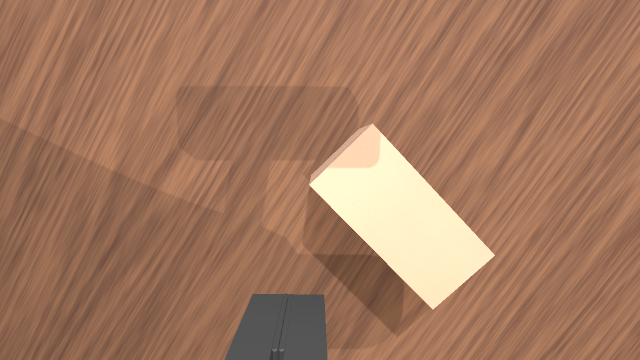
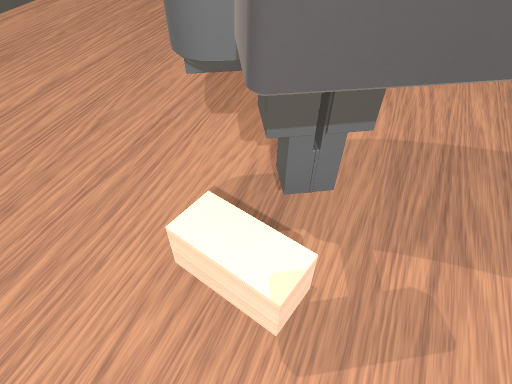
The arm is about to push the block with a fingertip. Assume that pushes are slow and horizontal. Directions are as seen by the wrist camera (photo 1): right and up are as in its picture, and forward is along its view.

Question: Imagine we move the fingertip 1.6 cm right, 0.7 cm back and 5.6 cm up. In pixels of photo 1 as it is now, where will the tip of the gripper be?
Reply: (330, 177)

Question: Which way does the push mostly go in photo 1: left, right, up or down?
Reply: up

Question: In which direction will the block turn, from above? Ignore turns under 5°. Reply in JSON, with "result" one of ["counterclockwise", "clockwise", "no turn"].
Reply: {"result": "clockwise"}

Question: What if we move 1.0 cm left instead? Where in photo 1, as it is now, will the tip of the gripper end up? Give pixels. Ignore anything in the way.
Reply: (262, 320)

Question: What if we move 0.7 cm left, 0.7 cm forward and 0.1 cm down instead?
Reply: (273, 313)
